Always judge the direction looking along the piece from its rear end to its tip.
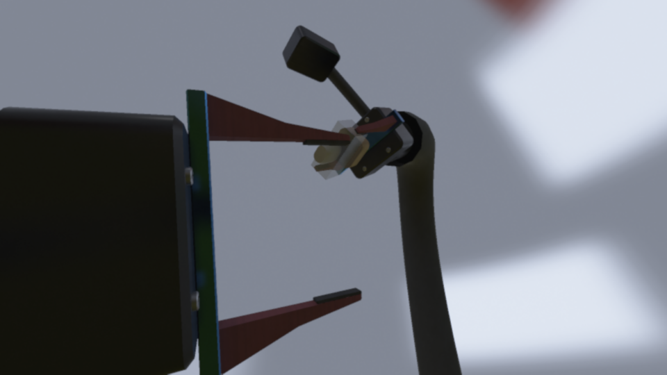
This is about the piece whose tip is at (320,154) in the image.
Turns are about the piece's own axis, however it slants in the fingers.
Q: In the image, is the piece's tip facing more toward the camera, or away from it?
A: Toward
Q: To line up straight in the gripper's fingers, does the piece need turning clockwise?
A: No
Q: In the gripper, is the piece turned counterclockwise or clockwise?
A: Clockwise
